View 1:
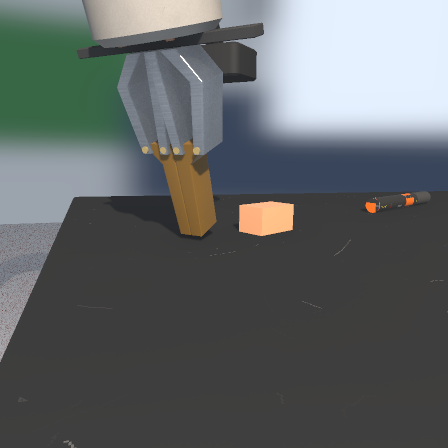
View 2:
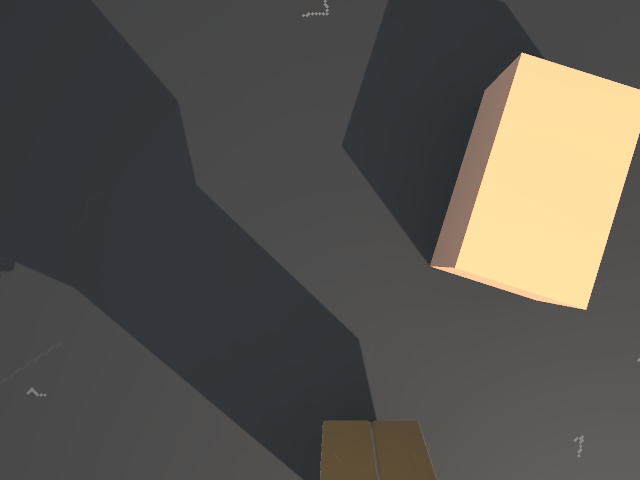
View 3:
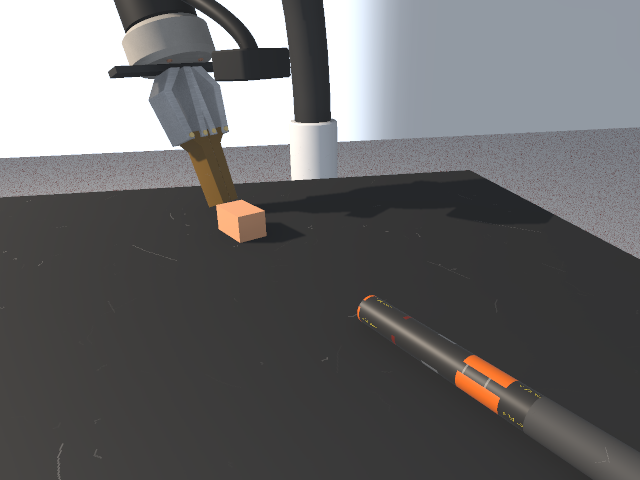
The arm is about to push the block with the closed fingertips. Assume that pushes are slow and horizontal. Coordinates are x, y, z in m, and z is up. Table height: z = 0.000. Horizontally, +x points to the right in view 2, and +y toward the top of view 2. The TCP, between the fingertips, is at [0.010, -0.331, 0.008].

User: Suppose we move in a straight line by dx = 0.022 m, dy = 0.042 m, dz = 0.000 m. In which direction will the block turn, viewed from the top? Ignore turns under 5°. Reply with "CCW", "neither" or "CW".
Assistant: neither
